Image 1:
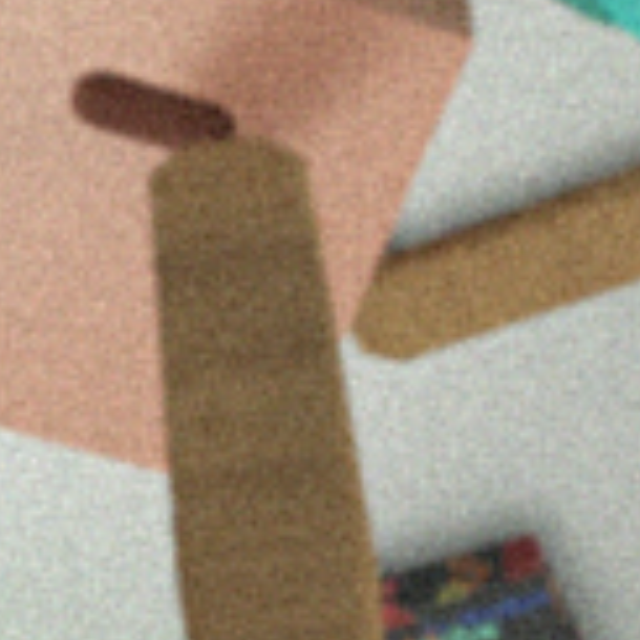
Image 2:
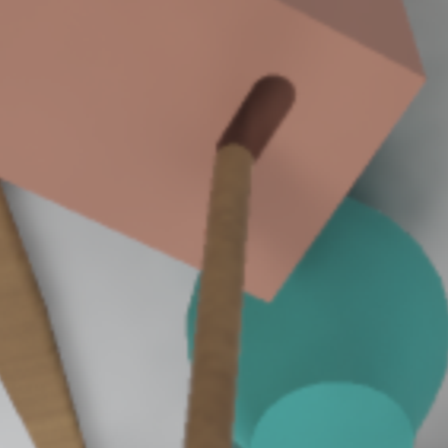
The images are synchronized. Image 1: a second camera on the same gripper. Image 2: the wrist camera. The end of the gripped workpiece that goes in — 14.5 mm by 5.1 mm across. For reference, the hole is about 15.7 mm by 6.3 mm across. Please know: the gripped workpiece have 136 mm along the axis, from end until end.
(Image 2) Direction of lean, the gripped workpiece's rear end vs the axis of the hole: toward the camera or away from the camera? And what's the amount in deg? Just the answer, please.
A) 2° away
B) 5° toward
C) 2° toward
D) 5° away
D
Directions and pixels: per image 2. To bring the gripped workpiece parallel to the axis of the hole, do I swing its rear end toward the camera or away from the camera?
toward
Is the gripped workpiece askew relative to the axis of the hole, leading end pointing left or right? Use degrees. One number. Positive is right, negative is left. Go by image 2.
5
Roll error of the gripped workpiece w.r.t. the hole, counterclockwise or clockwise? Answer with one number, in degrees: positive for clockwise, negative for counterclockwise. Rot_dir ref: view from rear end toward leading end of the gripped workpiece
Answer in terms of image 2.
-23
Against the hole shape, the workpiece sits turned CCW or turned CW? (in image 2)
CCW
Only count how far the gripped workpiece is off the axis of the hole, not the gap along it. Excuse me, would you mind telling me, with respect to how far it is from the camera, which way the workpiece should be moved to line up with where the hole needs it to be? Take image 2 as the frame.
Nearer the camera
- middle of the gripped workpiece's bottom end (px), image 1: (225, 153)
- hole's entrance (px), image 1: (154, 115)
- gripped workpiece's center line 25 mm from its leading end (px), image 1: (246, 321)
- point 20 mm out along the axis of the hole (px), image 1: (138, 232)
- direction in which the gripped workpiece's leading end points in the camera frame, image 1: [-0.11, -0.63, 0.77]
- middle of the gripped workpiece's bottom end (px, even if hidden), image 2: (230, 172)
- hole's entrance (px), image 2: (255, 123)
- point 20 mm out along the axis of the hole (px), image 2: (261, 197)
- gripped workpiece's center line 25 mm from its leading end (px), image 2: (220, 287)
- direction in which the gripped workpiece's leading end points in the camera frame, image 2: [0.08, -0.66, 0.75]
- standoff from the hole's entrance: 3 mm
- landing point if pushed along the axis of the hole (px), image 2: (230, 162)
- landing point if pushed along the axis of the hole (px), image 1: (227, 137)
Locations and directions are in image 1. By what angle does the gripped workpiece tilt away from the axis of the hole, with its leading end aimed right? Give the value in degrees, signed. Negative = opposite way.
-6
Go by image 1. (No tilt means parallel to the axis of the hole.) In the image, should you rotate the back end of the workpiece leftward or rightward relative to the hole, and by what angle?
Leftward, 6°
